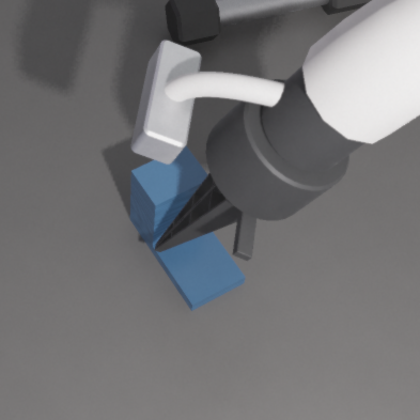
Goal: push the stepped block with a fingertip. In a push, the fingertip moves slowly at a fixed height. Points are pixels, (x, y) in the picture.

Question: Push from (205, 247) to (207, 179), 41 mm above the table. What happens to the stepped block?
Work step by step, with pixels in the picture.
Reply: In the picture, it goes mostly up.
The center of mass is at (174, 212). Projected to the push's height, it's at (175, 202).
The push's line passes right of the center of mass.
Pushing up, right of the center of mass, turns it counterclockwise.
Answer: It slides, and turns counterclockwise by about 20° (seen from above).
